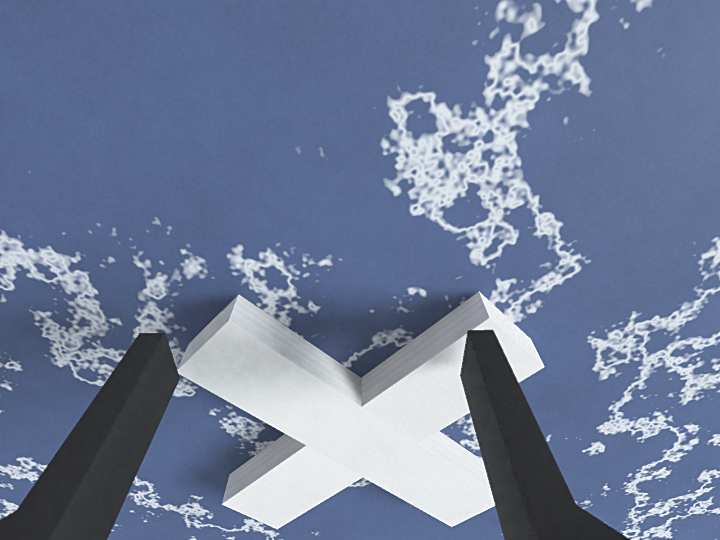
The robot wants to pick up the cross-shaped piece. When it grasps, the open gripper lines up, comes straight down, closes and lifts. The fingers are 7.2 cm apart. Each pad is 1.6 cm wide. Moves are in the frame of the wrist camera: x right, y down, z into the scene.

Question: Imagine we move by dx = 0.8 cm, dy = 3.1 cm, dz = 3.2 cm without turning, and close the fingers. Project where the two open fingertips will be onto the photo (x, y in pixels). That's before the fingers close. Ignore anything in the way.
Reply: (240, 435) and (465, 432)

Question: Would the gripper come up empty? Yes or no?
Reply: No
